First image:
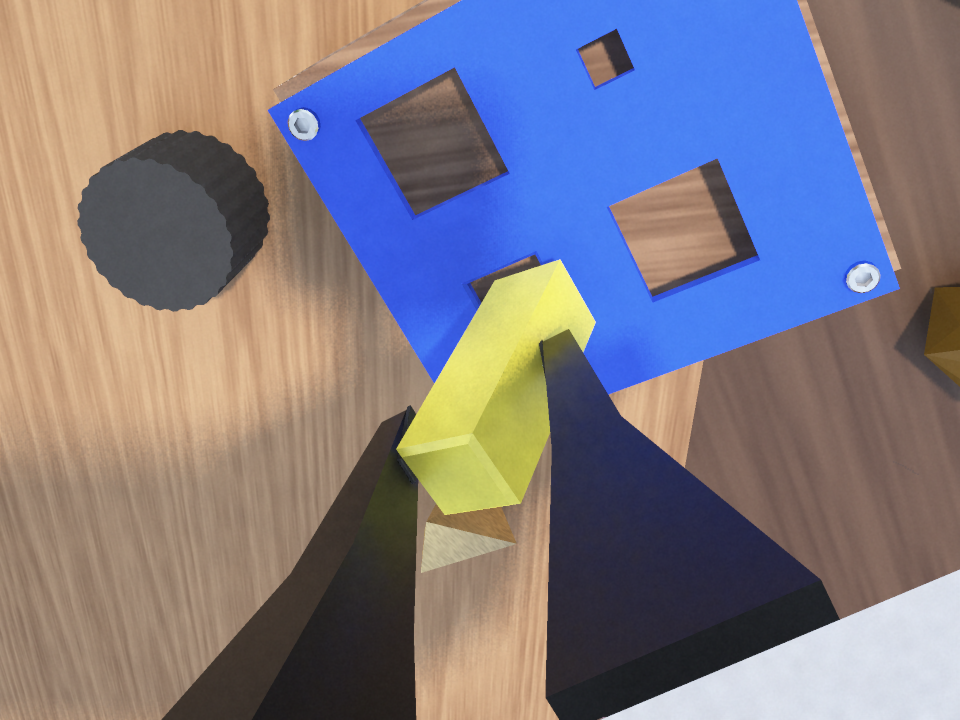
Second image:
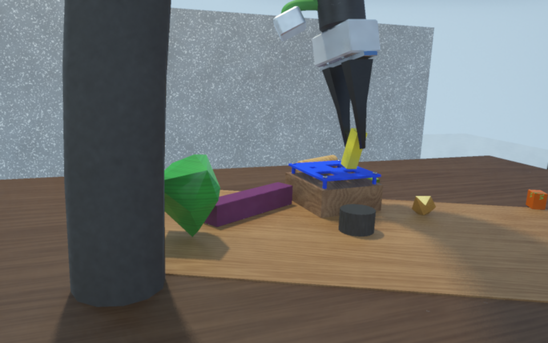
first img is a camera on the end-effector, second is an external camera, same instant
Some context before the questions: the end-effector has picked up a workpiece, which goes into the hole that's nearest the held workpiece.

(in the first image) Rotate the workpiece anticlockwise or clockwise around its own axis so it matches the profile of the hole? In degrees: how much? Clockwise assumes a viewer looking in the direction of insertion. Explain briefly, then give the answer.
Across its tip, its midline runs from [530, 271] to [561, 324]
Matched to the hole, that would run from [531, 271] to [561, 324]
So it's rolled about 1° anticlockwise
So: Clockwise, 1°
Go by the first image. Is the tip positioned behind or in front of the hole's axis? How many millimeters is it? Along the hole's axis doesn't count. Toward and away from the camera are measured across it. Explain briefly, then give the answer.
The first image: tip at [546, 298], hole at [517, 302]
The second image: tip at [348, 166], hole at [351, 171]
Let g be the gap along the axis, d the offset away from the first image's camera, and s the offset to the right in the first image
s ≈ 5.4 mm
In the first image it looks -2.4 mm out along the axis: 0.44 g + 0.9 d - 0.03 s = -2.4
In the second image it looks 5.9 mm out along the axis: 0.98 g - 0.02 d + 0.21 s = 5.9
Solving: g = 4.8 mm, d = -4.8 mm
So: In front, 4.8 mm
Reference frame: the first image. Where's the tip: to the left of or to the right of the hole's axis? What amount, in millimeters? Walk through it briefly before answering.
Tip at [546, 298], hole at [517, 302]
Gap along the axis ≈ 4.8 mm
Pushed straight in, it lands at [548, 288]
Its miss has a component of 26.5 px to the right
Scale that way ≈ 4.86 px/mm
Offset = 26.5 / 4.86 = 5.5 mm
So: Right, 5.5 mm
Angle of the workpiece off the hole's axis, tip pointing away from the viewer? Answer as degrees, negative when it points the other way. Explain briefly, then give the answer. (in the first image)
Tip at [546, 298]
50 mm back along its center line: [458, 474]
If it were straight, that would be at [516, 436]
The difference has a component of 57.6 px away from the viewer
At about 5.21 px/mm, that's 57.6 / 5.21 = 11.1 mm
Its back end leans asin(11.1 / 50) = 13° that way, so its tip points toward the viewer
So: -13
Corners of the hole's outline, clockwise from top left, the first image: [466, 285], [534, 255], [568, 320], [501, 347]
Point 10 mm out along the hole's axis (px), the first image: [511, 324]
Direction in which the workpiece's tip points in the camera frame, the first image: [0.33, -0.61, 0.72]
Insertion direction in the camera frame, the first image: [0.15, -0.48, 0.86]
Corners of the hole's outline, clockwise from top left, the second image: [342, 170], [353, 169], [360, 172], [349, 173]
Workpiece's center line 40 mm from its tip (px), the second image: [356, 138]
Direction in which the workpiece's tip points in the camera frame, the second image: [-0.21, 0.89, 0.41]
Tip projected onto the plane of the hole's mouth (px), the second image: [348, 170]
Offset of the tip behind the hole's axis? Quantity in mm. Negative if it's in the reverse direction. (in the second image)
5.8
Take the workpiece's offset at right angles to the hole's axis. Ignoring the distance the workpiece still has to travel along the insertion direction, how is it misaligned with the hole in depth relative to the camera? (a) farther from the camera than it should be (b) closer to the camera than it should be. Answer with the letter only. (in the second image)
a
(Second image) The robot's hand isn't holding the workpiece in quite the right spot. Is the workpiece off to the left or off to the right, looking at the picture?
It's off to the left.
